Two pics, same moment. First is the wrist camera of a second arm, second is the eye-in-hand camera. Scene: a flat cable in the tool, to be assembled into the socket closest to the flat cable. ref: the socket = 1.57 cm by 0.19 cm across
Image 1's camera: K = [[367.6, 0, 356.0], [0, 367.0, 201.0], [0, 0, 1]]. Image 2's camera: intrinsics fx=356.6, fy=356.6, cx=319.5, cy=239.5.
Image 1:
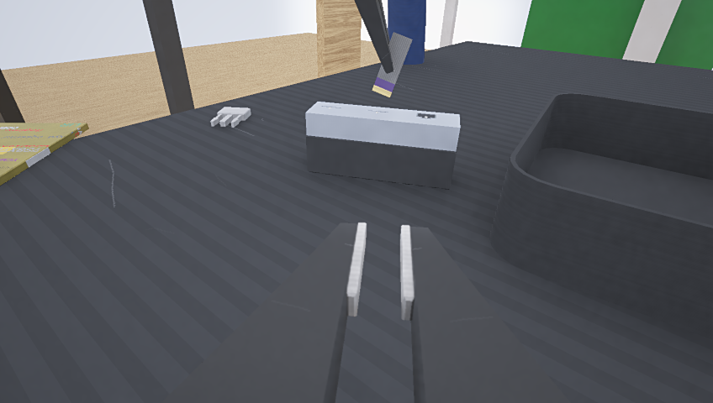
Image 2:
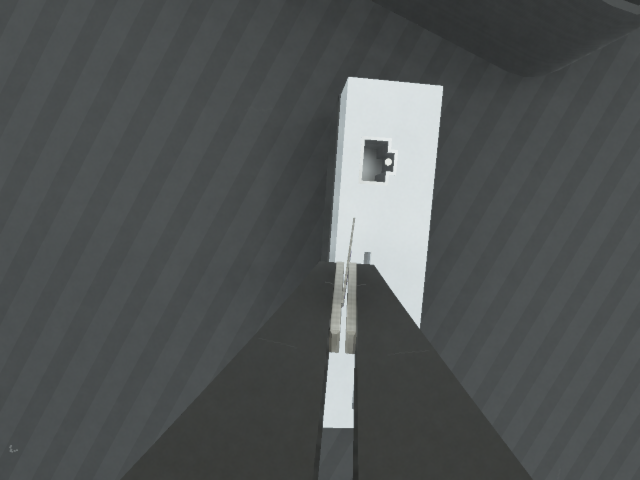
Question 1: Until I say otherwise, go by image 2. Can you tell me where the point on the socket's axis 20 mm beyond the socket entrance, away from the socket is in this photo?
(380, 292)
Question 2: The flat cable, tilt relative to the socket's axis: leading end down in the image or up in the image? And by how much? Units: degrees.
Down, 17°
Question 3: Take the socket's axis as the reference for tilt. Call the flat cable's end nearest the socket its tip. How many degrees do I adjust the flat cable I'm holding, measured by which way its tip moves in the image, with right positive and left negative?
-7°
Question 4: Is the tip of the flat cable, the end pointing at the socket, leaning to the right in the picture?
Yes
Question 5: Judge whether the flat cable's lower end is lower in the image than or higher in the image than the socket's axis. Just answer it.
Higher
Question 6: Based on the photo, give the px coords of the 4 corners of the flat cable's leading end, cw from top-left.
(348, 256), (350, 256), (343, 307), (341, 307)
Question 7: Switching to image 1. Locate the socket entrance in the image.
(377, 111)
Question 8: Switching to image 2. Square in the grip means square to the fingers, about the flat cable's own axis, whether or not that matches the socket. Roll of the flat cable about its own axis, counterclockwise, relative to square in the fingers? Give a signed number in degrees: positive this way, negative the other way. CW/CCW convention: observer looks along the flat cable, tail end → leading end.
-5
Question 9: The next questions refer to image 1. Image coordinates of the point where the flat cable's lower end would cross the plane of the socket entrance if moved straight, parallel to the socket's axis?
(380, 108)
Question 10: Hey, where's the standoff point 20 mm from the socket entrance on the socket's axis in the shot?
(379, 83)
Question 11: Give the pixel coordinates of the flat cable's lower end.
(381, 93)
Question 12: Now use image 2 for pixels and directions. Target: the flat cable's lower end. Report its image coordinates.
(346, 281)
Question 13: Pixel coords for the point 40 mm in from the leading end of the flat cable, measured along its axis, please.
(348, 260)
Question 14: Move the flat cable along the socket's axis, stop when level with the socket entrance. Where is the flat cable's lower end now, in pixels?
(341, 274)
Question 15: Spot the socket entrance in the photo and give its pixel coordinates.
(365, 277)
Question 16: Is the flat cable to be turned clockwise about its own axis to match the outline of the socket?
No
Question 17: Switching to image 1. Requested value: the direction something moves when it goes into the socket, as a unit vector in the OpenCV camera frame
[-0.02, 0.85, 0.52]
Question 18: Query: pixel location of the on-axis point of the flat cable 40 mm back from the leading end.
(401, 38)
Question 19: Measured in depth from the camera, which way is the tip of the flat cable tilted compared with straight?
Toward the camera
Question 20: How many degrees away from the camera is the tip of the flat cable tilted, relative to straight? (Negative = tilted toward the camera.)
-6°
